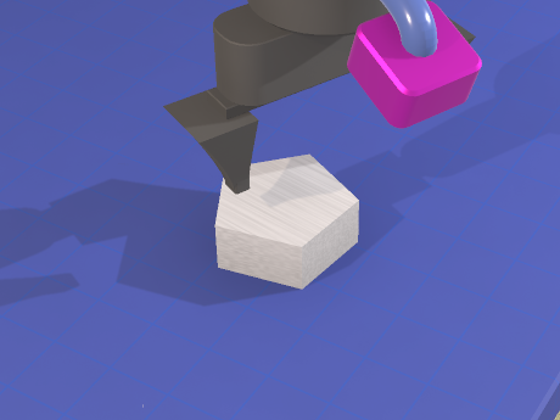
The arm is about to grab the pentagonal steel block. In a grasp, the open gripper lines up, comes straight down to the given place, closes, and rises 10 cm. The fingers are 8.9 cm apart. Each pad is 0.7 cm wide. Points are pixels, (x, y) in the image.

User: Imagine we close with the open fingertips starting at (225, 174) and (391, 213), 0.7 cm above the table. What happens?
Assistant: It slips out as the fingers close.
